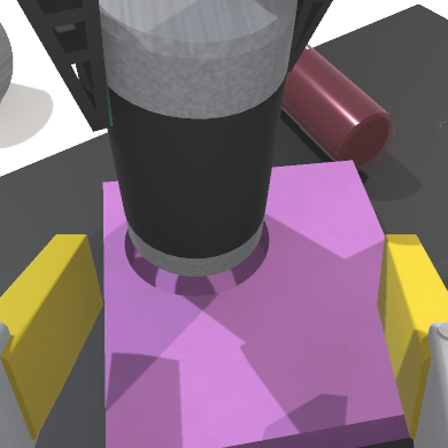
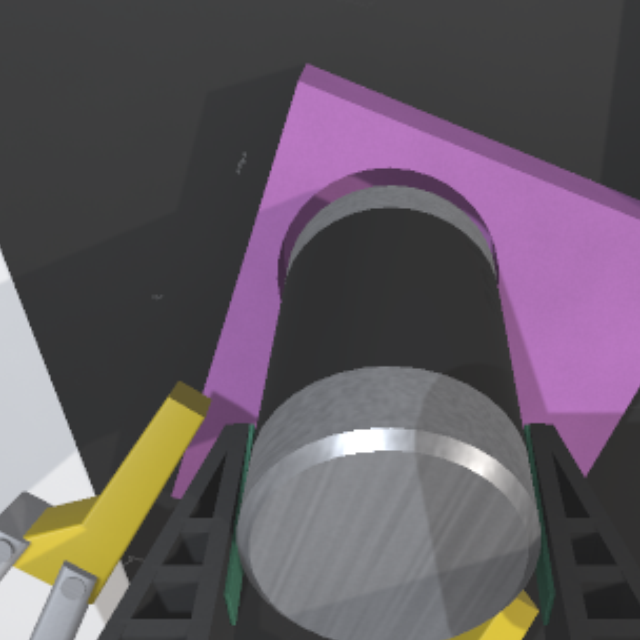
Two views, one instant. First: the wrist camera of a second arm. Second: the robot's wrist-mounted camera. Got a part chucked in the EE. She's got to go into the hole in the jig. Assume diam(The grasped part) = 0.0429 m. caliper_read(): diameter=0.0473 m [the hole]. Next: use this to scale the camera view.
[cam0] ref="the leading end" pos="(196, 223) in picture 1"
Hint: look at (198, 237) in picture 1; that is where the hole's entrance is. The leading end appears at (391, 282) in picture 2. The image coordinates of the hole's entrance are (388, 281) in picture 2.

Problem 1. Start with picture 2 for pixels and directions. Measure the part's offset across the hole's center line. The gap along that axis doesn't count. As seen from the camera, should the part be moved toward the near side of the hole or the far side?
far
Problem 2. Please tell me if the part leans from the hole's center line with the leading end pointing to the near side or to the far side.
near side
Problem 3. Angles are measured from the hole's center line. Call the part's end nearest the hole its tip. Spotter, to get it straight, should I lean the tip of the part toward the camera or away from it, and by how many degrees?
Away from the camera, 7°
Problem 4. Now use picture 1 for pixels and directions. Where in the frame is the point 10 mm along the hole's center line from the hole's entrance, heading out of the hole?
(196, 216)
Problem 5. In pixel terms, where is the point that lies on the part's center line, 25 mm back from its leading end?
(195, 171)
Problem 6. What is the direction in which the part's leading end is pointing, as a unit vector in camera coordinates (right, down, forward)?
[-0.13, 0.51, 0.85]
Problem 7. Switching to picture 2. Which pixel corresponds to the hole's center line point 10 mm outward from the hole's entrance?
(388, 299)
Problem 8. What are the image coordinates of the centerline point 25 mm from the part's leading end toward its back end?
(390, 346)
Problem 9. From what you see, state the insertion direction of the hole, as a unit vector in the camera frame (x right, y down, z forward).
[0.00, -0.55, 0.84]
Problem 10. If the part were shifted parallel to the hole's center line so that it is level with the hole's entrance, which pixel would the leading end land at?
(391, 273)
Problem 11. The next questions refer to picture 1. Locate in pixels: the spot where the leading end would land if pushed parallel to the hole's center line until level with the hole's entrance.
(197, 233)
